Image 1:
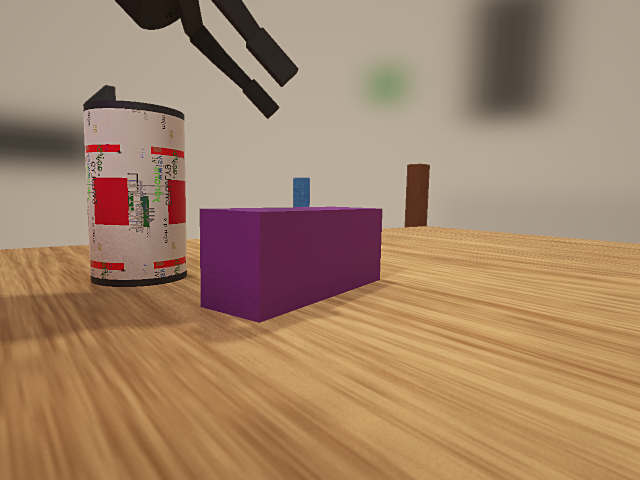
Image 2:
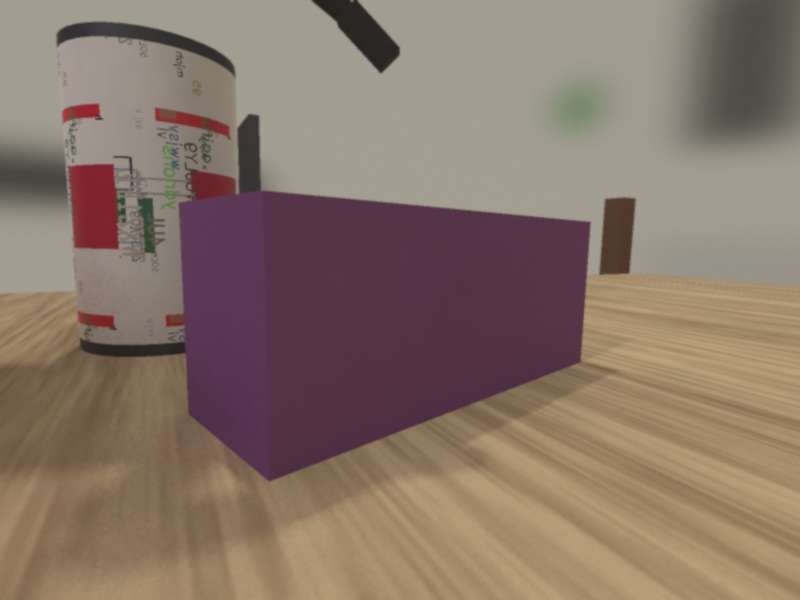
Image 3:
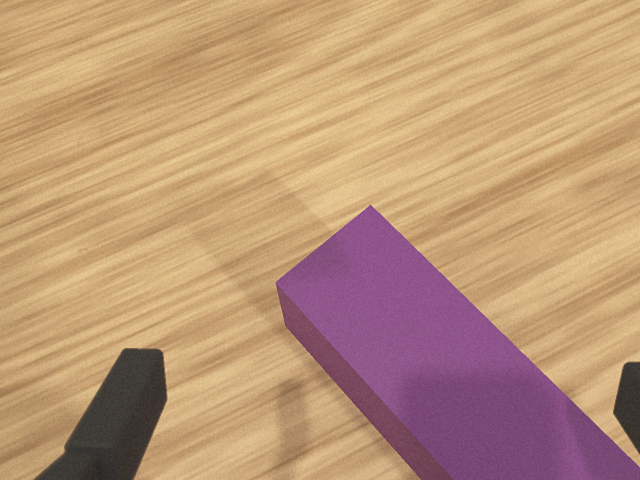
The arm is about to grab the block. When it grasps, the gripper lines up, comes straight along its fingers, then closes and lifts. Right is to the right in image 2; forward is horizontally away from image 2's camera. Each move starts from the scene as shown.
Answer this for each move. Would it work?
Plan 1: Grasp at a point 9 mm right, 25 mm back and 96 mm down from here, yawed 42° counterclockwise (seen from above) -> Yes.
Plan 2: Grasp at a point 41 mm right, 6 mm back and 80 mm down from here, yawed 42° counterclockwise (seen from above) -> Yes.
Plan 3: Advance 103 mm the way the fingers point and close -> No.
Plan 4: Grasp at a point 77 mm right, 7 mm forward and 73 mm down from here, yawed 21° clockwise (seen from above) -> No.
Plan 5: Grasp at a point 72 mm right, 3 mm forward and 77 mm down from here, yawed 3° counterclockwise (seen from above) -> No.
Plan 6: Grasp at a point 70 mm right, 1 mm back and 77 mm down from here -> No.
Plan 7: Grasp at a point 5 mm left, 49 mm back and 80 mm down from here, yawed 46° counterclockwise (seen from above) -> Yes.
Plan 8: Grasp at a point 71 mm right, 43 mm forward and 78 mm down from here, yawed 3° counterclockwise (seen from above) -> No.
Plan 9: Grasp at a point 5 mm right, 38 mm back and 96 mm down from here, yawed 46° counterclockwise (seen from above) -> Yes.
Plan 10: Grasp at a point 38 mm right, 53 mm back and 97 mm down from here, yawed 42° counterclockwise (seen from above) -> No.
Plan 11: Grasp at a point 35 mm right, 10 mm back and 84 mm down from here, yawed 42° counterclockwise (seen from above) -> Yes.
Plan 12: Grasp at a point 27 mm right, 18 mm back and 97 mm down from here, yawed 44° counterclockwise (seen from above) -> Yes.
